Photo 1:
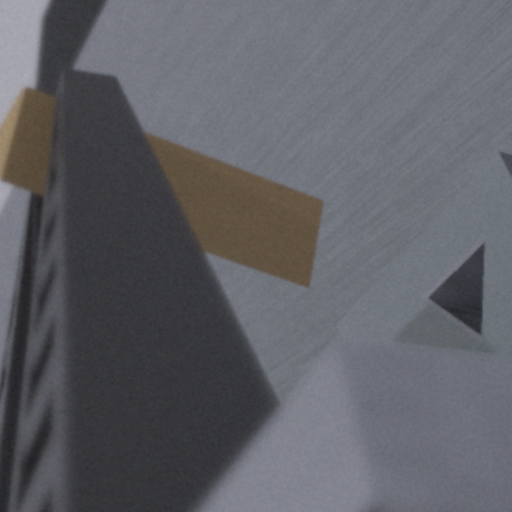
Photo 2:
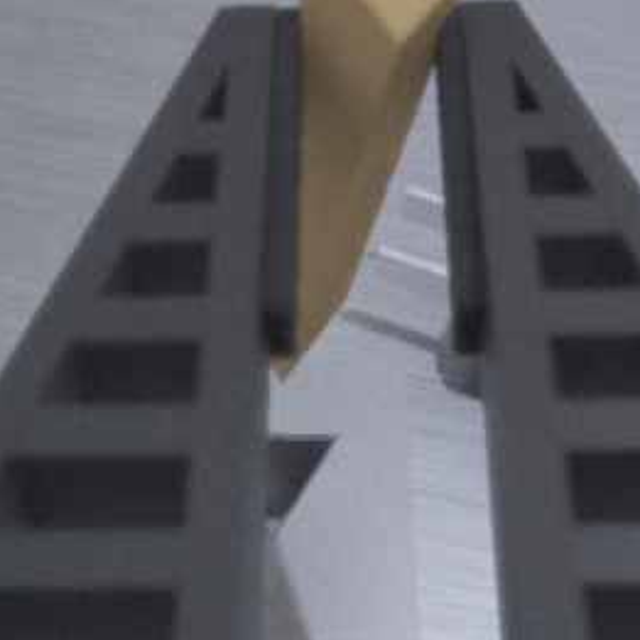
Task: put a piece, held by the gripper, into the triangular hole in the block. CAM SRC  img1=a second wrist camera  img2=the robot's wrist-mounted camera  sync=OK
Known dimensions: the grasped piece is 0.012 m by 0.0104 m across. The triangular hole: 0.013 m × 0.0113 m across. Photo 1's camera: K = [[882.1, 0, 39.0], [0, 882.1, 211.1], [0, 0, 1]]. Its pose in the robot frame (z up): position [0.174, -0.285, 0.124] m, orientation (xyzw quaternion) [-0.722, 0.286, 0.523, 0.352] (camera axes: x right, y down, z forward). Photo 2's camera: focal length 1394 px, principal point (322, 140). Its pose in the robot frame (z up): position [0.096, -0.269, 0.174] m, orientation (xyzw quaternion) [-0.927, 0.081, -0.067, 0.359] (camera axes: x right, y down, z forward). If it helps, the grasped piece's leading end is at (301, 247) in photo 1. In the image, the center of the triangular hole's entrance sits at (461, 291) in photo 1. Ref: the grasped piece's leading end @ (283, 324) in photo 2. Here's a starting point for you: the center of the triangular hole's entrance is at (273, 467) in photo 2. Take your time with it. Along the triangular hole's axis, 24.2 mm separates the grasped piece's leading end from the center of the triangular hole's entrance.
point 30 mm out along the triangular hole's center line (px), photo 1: (264, 247)
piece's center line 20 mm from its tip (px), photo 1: (172, 200)
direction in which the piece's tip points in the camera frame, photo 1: [0.90, 0.31, 0.30]
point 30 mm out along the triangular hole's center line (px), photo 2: (286, 301)
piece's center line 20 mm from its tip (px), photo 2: (328, 187)
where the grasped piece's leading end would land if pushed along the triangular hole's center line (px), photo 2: (273, 455)
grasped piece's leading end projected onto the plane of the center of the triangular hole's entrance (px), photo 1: (457, 282)
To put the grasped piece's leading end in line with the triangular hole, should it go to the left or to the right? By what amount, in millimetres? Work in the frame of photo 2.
0 mm
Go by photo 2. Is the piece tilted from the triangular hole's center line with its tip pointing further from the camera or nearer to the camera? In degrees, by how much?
1.0° nearer
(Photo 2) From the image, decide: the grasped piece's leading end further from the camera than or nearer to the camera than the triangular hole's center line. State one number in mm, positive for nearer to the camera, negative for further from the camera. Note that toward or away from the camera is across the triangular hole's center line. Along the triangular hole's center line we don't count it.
-2
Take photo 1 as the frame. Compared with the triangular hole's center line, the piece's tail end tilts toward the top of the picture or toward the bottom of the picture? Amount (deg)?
6.3° up
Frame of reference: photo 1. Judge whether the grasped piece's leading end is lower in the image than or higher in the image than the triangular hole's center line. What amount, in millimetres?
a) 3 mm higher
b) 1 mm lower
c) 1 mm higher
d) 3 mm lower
c
